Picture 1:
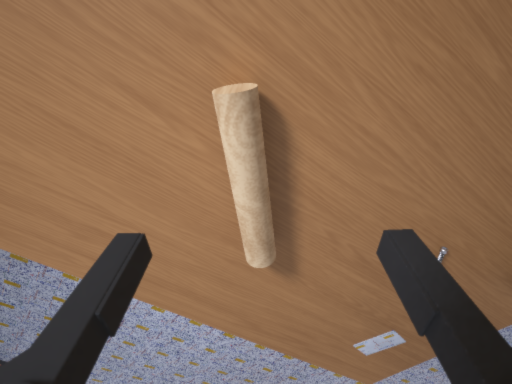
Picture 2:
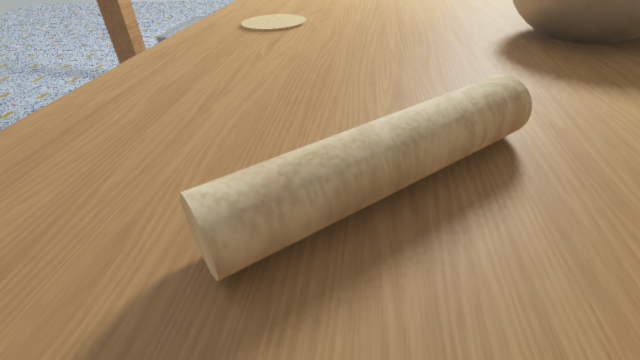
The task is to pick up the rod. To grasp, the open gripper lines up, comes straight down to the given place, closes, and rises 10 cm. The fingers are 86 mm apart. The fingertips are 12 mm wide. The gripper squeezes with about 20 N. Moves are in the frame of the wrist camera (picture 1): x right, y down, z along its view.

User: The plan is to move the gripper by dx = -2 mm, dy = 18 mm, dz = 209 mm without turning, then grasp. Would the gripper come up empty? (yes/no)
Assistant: no

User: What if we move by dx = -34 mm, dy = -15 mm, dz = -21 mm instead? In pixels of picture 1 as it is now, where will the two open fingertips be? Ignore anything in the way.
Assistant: [3, 206] and [297, 202]

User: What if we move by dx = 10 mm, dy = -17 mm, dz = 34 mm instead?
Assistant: [197, 197] and [366, 194]

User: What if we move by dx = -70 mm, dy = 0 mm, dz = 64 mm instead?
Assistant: [82, 223] and [217, 221]

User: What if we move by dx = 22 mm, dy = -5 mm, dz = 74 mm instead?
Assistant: [229, 213] and [357, 212]

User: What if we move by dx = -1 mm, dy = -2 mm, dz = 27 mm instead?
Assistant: [170, 227] and [349, 225]

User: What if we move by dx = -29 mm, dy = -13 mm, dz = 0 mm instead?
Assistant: [71, 209] and [299, 205]
